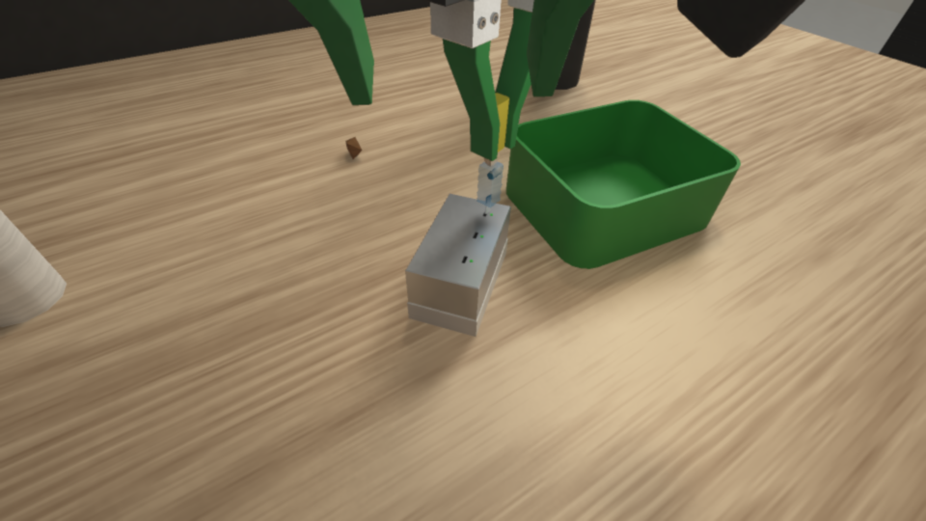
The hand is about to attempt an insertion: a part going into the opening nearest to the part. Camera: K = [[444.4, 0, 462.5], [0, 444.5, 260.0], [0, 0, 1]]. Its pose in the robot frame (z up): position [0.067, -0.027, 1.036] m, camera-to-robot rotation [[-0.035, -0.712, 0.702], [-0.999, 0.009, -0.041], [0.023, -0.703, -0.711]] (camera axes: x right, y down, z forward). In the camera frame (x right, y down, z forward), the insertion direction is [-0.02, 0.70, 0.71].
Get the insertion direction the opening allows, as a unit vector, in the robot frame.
[0.00, 0.00, -1.00]
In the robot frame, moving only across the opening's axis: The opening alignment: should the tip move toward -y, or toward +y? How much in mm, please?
1.2 mm +y
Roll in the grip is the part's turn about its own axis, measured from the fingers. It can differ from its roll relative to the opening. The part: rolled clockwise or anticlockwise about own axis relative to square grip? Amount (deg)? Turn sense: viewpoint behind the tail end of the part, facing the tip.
Unclear from this view: somewhere between 4° clockwise and 45° anticlockwise. I'd look again from closer, or from another side.
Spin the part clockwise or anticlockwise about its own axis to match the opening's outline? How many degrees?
Hard to tell from this view: probably between 1° clockwise and 48° anticlockwise. A closer look or another angle would help.
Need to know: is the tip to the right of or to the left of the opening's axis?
right
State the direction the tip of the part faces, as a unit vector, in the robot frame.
[0.00, 0.00, -1.00]
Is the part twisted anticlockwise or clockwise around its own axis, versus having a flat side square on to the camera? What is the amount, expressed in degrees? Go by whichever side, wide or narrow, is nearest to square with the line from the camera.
Unclear from this view: probably between 73° clockwise and 24° clockwise. I'd look again from closer, or from another side.
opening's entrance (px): [485, 213]
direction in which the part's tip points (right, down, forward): [-0.02, 0.70, 0.71]
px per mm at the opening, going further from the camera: 1.0
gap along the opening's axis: 1.2 mm
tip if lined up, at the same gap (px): [485, 212]
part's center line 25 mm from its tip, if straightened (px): [490, 178]
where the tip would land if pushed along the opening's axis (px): [487, 213]
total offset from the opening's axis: 1.2 mm
